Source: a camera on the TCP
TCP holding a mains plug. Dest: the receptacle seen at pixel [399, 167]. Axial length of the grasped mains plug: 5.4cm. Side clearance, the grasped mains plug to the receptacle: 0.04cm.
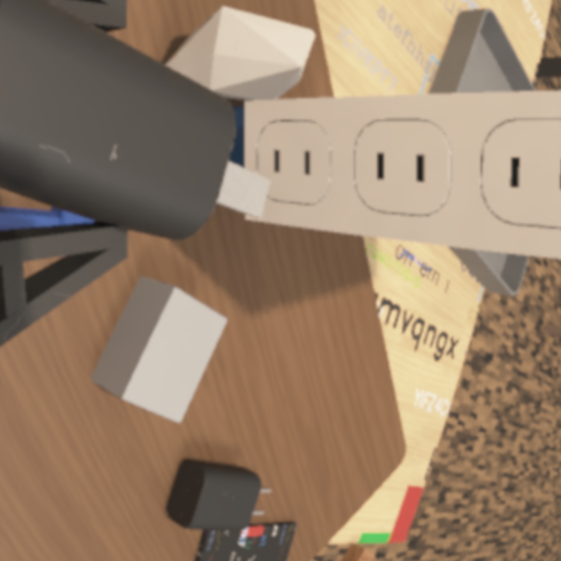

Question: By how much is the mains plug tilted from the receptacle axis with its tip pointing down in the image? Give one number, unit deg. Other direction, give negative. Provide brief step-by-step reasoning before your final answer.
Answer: Tip at [237, 196]
30 mm back along its center line: [88, 134]
If it were straight, that would be at [77, 212]
The difference has a component of 77.0 px up in the image
At about 7.25 px/mm, that's 77.0 / 7.25 = 10.6 mm
Its back end leans asin(10.6 / 30) = 21° that way, so its tip points down in the image
=> +21
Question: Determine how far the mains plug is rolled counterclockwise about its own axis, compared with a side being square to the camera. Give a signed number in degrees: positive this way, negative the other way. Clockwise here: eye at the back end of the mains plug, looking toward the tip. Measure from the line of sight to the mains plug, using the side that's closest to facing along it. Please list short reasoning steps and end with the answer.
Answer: Across its tip, its midline runs from [233, 214] to [242, 178]
Square to the camera, that would run from [230, 214] to [244, 179]
So it's rolled about 10° counterclockwise
=> +10
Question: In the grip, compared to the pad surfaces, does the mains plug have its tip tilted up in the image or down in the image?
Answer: Down
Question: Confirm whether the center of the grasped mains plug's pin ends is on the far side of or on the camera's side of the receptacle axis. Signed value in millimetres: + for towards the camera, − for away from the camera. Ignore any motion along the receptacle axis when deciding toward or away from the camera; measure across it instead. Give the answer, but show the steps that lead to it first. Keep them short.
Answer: Tip at [237, 196], receptacle at [399, 167]
Gap along the axis ≈ 69.4 mm
Pushed straight in, it lands at [449, 173]
Its miss has a component of 48.9 px towards the camera
Scale that way ≈ 3.29 px/mm
Offset = 48.9 / 3.29 = 14.9 mm
=> +14.9
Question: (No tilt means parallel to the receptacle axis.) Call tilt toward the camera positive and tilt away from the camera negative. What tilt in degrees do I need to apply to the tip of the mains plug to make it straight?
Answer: +3°
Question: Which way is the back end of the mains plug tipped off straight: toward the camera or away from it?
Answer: The back end is tipped toward the camera.
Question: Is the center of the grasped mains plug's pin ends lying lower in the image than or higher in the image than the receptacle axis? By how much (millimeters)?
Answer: 2.8 mm lower
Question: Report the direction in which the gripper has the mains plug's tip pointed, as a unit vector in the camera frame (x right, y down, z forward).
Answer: [0.59, 0.34, 0.73]
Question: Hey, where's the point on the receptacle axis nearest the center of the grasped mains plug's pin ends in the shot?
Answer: [183, 185]
